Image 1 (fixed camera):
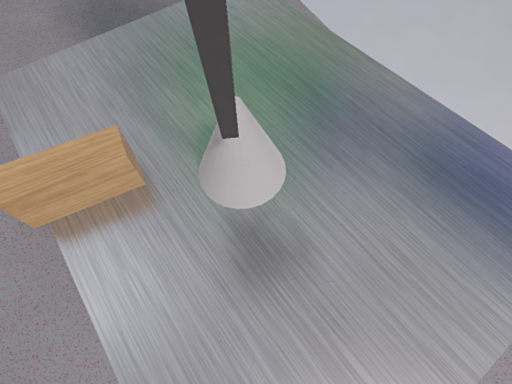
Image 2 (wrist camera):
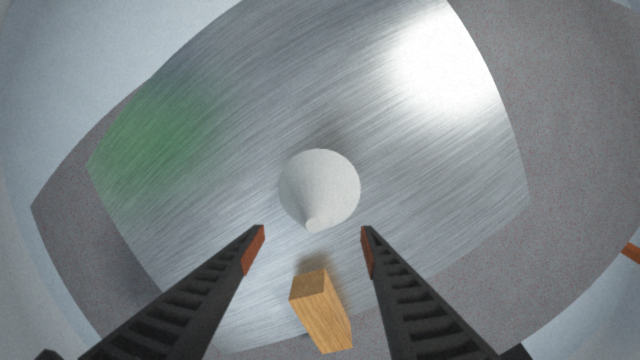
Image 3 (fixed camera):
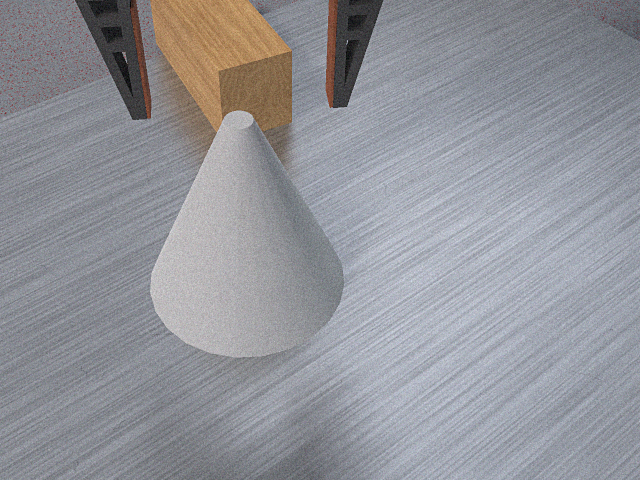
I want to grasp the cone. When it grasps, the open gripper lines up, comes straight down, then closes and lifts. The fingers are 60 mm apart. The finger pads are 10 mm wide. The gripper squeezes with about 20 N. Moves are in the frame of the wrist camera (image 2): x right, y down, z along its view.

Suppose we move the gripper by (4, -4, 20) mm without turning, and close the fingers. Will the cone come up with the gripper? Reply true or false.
true

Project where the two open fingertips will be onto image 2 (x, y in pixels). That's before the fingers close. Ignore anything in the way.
(276, 220) and (361, 221)

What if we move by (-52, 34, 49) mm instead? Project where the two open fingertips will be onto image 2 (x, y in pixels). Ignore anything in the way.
(222, 254) and (287, 258)

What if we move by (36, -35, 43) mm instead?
(321, 177) and (395, 177)

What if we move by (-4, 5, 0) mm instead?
(259, 238) and (354, 240)

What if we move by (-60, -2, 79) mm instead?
(225, 210) and (283, 212)

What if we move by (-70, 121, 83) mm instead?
(228, 314) and (278, 321)

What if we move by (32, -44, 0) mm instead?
(314, 162) and (409, 163)

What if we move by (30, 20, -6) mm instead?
(312, 266) and (407, 263)
